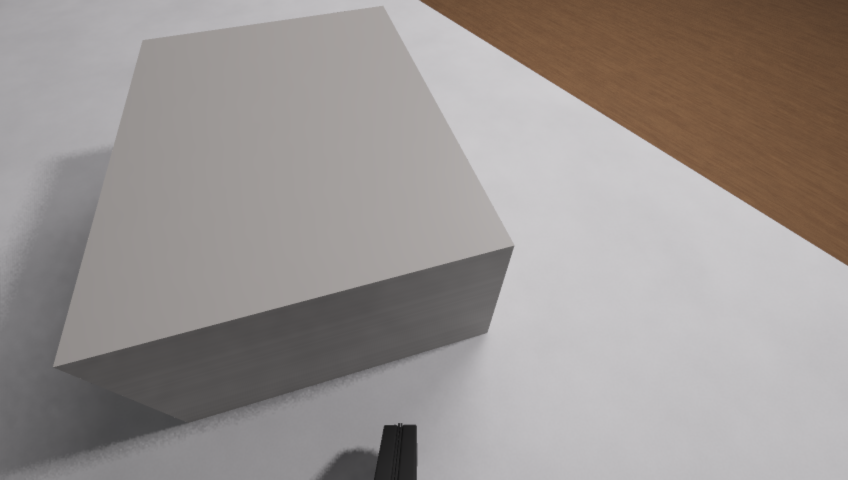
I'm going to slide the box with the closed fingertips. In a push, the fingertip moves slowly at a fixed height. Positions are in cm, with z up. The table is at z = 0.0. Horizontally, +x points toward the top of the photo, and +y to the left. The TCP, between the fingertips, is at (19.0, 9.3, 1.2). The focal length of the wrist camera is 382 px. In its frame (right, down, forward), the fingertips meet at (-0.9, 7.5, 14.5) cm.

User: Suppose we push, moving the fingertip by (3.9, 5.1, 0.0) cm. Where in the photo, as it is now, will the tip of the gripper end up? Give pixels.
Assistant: (288, 340)

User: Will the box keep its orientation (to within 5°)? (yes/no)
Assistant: no
